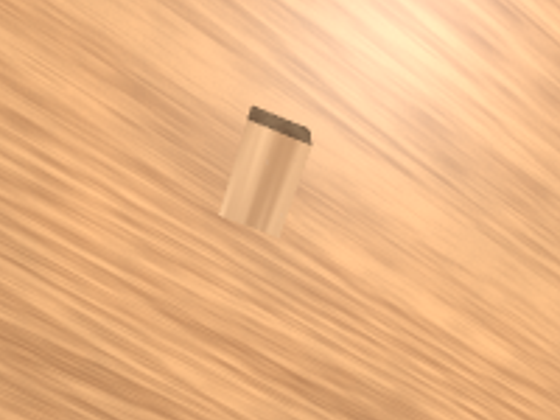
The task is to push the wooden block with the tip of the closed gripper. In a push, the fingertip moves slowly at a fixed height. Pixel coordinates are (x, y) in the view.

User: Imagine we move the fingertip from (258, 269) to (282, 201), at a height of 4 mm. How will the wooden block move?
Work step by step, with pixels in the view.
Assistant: In the view, it goes mostly up.
The center of mass is at (265, 170). Projected to the push's height, it's at (266, 163).
The push's line passes right of the center of mass.
Pushing up, right of the center of mass, turns it counterclockwise.
Answer: It slides, and turns counterclockwise by about 20° (seen from above).
